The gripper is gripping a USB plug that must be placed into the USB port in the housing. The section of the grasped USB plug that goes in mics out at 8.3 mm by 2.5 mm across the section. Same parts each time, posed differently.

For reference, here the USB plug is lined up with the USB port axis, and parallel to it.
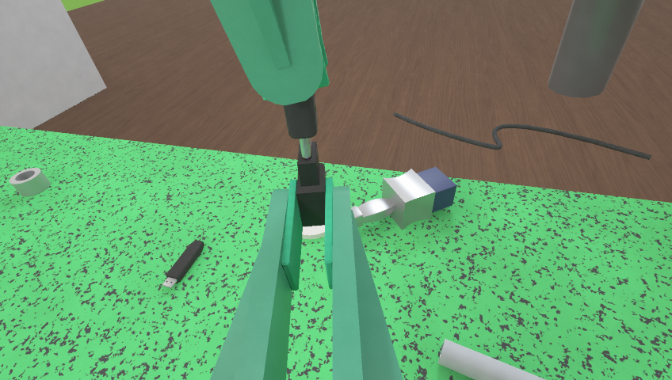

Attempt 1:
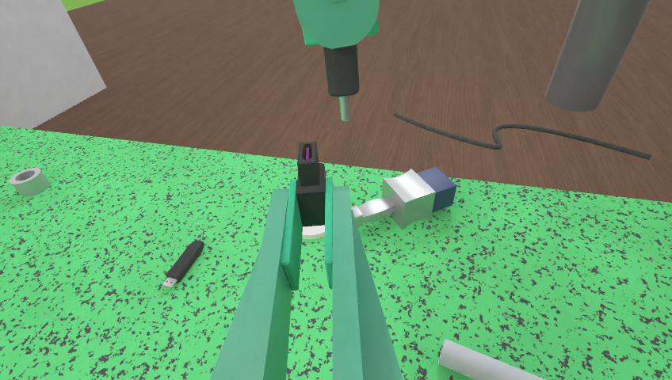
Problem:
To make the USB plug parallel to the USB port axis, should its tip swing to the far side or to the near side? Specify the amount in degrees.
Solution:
3° to the far side
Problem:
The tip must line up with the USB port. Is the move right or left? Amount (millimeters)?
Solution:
11.4 mm left
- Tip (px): x=345, y=115
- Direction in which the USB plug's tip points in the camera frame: [0.10, 0.81, 0.58]

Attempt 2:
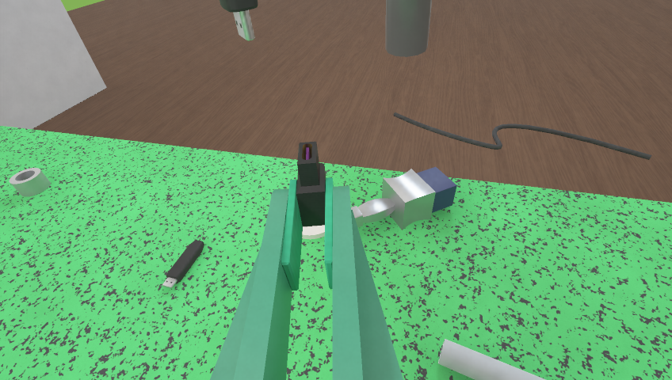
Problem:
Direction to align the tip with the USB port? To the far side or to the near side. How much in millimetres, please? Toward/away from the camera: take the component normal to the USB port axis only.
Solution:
15.8 mm to the near side
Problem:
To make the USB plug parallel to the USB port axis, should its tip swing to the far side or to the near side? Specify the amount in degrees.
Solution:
1° to the near side
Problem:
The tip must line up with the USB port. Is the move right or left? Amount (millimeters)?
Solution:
10.2 mm right
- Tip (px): x=246, y=36
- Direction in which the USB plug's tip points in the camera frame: [0.08, 0.76, 0.64]

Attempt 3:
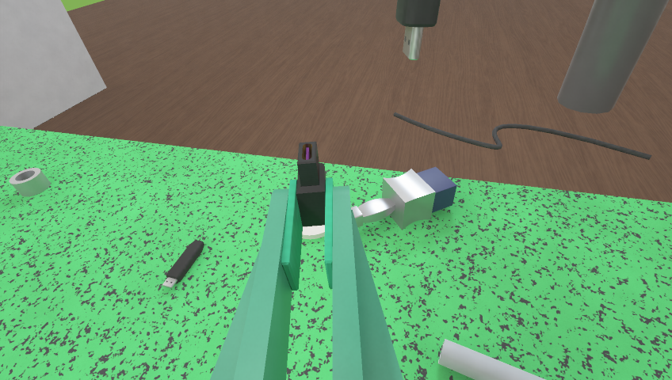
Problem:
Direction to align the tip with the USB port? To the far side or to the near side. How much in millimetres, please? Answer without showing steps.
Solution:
1.7 mm to the near side
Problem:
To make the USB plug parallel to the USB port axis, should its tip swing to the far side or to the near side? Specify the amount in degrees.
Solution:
3° to the far side
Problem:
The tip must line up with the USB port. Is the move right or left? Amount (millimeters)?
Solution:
27.4 mm left
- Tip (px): x=410, y=55
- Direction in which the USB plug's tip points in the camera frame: [-0.01, 0.81, 0.58]

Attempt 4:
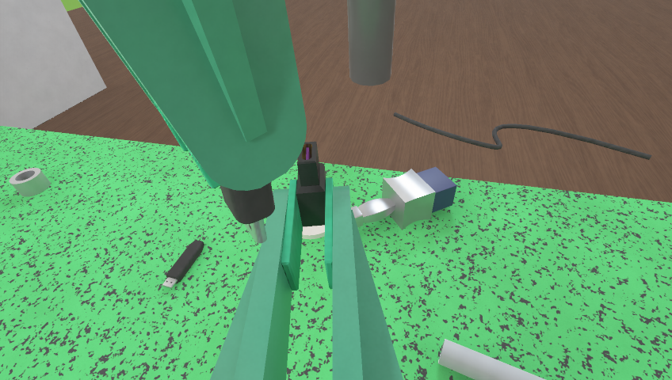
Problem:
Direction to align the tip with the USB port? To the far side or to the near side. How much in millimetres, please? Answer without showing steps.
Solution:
28.6 mm to the far side
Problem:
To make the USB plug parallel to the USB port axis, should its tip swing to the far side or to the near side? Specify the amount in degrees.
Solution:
1° to the far side
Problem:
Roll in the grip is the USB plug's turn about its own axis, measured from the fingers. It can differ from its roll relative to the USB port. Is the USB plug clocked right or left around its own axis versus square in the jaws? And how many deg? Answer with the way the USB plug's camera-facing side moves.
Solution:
3° left
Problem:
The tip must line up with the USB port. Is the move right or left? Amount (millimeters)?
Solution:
15.8 mm right
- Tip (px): x=255, y=231
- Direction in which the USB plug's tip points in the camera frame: [0.02, 0.80, 0.60]

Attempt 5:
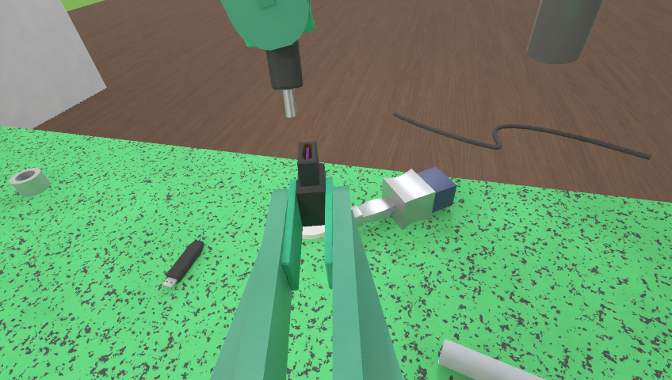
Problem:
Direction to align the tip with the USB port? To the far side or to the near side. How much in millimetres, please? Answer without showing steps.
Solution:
0.4 mm to the far side
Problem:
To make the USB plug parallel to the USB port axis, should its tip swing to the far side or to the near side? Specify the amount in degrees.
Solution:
15° to the far side
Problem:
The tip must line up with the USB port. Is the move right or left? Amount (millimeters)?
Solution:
2.4 mm right
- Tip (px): x=292, y=114
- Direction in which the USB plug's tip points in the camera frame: [0.08, 0.91, 0.40]
